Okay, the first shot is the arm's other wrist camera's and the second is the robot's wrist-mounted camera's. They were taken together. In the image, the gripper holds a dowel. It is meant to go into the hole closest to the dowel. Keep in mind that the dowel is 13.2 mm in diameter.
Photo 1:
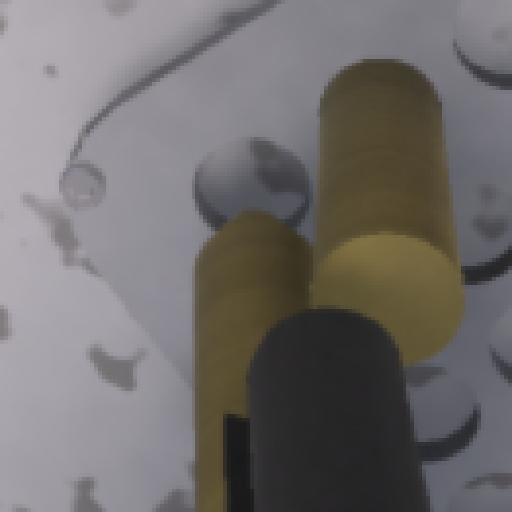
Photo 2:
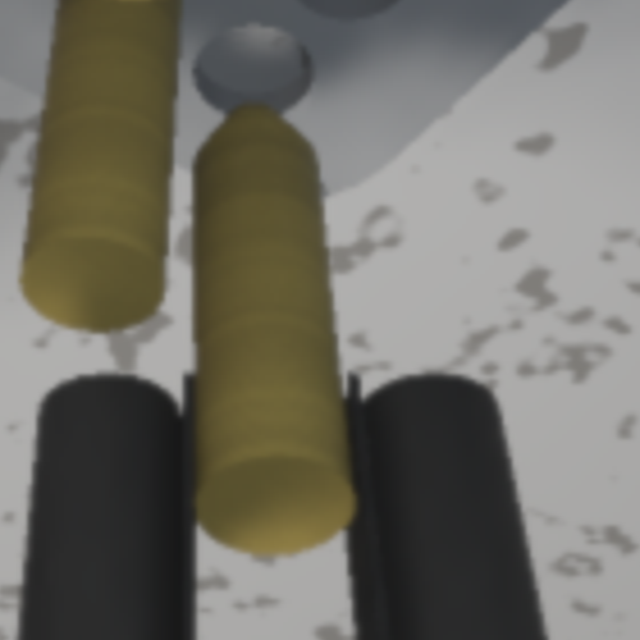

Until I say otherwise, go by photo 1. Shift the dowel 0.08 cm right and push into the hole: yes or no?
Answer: No. That move goes the wrong way. Swing the dowel's back end 6° left and 4° closer to the camera, pivoting on its tip. Shift the dowel 0.08 cm left. Then push it straight in.
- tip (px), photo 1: (254, 232)
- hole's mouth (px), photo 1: (252, 191)
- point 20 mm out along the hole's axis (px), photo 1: (239, 280)
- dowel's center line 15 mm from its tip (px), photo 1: (260, 316)
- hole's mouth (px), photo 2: (253, 74)
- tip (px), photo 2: (252, 125)
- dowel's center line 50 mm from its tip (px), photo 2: (273, 486)
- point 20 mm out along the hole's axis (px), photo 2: (251, 205)
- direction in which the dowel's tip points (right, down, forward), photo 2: [0.00, -0.74, 0.67]
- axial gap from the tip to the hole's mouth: 0.92 cm
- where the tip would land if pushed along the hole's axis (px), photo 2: (253, 68)
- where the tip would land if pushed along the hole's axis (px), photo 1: (259, 194)
